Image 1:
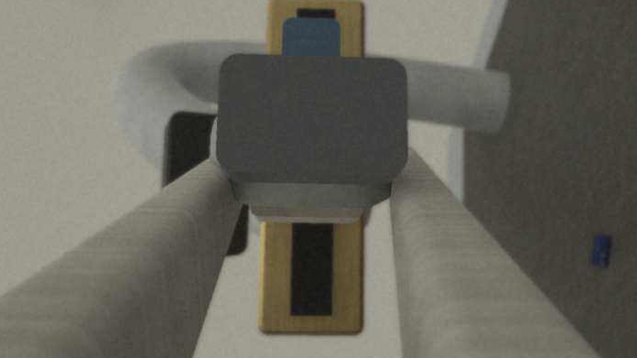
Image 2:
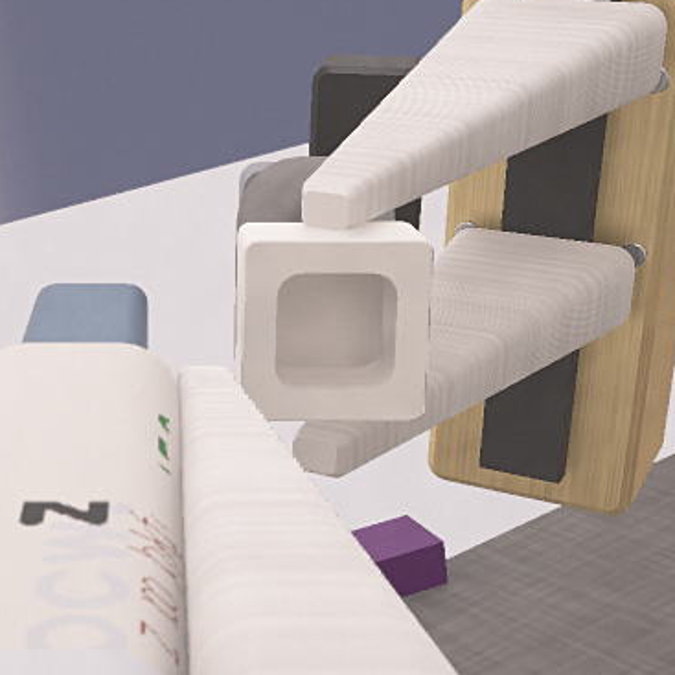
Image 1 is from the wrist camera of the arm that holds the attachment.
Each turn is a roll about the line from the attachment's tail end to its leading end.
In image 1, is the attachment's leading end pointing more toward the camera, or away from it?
Away
